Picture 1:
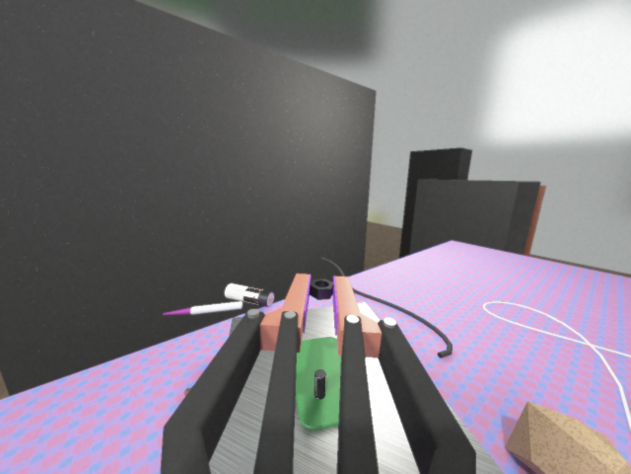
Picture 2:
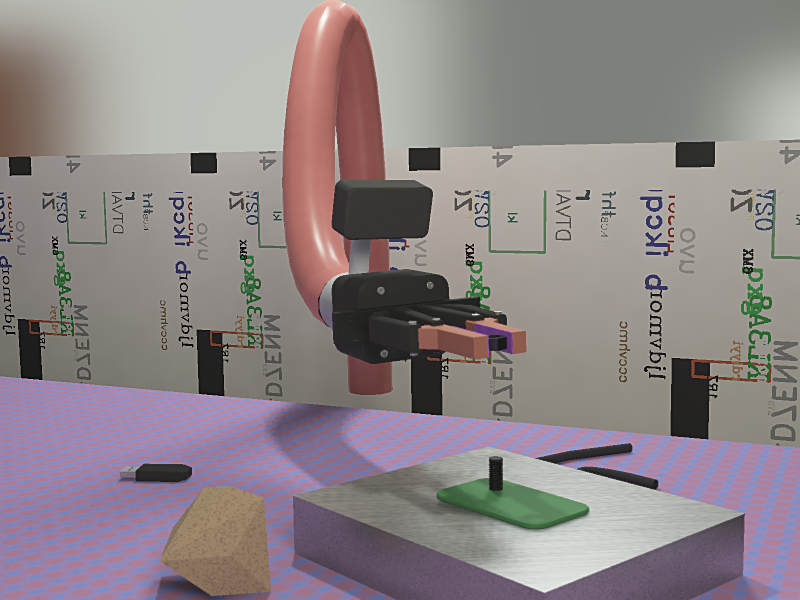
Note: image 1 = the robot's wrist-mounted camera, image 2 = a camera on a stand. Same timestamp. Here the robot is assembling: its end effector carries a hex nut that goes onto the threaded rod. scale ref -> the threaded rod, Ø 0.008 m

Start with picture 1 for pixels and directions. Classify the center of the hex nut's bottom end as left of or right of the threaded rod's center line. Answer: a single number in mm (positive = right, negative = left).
-0.7

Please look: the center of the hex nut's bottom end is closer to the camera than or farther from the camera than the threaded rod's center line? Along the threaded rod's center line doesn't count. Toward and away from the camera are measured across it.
Closer

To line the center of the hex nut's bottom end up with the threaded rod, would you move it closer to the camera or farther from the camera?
Farther
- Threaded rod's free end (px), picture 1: (320, 373)
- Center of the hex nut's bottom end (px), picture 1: (321, 294)
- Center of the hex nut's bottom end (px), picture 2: (493, 348)
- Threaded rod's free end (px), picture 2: (495, 457)
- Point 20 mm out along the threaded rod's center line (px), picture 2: (495, 421)
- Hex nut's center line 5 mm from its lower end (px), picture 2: (493, 339)
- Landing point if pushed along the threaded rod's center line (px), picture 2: (493, 456)
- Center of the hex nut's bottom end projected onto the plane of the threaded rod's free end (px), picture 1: (319, 377)

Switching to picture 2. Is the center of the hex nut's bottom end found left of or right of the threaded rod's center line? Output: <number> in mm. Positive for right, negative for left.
-1.0

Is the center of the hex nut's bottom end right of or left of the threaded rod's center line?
Left

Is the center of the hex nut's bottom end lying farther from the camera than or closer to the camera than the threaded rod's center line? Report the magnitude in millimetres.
Farther, 3.1 mm

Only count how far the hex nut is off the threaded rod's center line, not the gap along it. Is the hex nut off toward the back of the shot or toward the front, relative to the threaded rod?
Toward the back
